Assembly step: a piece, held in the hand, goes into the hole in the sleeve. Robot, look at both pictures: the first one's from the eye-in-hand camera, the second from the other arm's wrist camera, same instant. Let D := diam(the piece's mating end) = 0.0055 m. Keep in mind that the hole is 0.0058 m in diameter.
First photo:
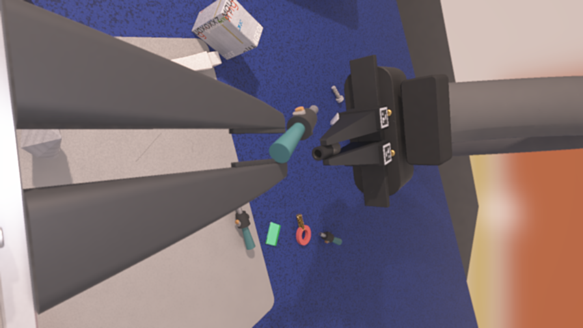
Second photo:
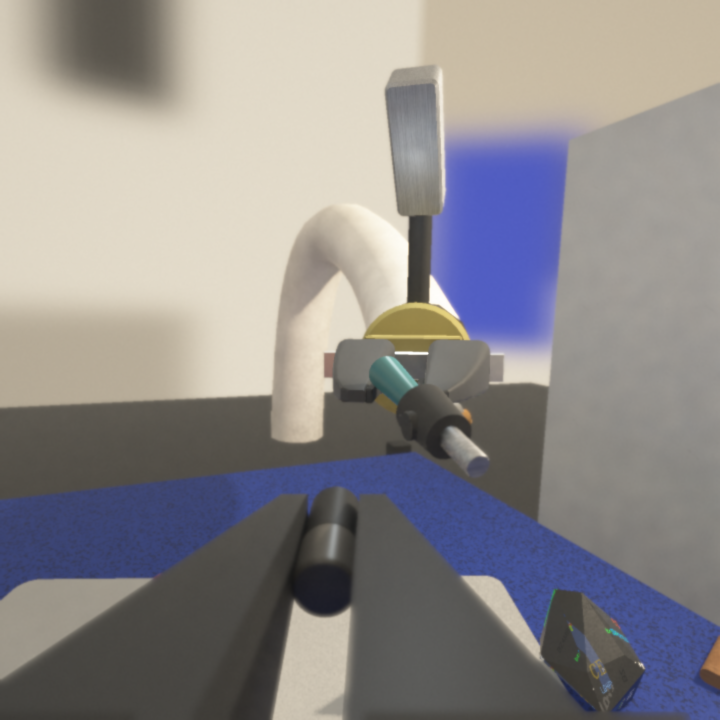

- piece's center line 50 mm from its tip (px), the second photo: (390, 377)
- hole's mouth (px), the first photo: (317, 153)
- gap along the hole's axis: 6.7 mm
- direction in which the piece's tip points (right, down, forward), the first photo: [0.36, -0.52, 0.77]
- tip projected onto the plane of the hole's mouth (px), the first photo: (319, 108)
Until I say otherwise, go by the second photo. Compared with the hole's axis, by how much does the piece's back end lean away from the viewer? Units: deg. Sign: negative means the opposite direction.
-15
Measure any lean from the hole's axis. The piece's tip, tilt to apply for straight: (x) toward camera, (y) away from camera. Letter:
x
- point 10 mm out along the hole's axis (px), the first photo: (309, 157)
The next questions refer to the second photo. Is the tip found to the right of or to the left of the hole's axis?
right
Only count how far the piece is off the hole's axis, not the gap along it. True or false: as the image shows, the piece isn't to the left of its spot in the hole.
True
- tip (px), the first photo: (314, 109)
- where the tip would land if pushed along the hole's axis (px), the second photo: (486, 480)
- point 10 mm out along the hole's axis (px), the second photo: (339, 487)
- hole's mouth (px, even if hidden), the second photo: (335, 509)
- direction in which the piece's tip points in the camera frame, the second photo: [0.32, 0.34, -0.88]
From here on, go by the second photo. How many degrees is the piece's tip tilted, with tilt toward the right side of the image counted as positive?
16°
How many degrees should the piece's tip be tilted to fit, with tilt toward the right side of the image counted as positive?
-16°
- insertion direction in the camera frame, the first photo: [0.60, -0.23, 0.77]
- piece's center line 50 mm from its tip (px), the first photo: (282, 148)
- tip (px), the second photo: (478, 466)
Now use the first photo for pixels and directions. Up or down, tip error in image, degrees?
Up 20°
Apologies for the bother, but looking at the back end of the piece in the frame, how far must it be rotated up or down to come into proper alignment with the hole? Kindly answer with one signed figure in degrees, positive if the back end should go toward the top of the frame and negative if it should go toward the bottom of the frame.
+20°
